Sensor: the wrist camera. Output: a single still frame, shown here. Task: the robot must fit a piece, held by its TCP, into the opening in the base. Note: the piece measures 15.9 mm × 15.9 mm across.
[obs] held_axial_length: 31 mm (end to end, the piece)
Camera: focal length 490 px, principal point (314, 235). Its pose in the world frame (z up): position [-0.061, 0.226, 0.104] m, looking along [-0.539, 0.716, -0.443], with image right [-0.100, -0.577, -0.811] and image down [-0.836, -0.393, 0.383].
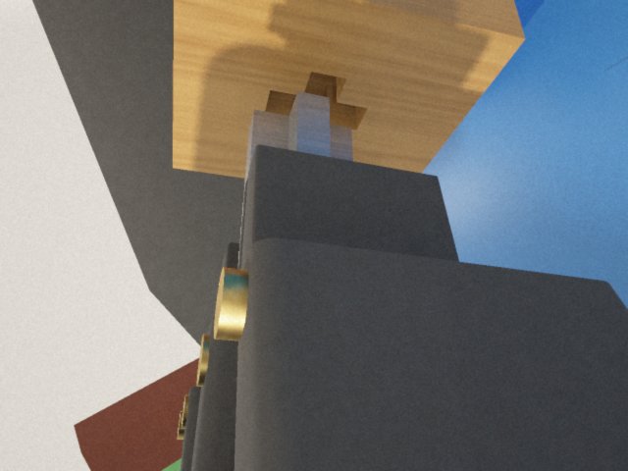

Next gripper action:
Shift the piece 2.5 mm right and 2.6 mm to the far side. Then slide it straight in.

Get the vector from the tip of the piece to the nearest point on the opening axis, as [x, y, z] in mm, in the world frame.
[-2.6, -0.3, -2.6]

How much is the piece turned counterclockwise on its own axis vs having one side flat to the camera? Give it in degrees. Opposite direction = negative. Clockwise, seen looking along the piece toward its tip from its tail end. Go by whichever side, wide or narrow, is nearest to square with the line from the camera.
-14

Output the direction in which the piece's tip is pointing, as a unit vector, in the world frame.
[0.48, 0.68, -0.55]

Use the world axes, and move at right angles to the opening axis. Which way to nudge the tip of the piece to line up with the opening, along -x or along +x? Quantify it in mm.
-x, 2.6 mm
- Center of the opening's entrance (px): (315, 111)
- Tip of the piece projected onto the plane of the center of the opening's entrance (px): (300, 100)
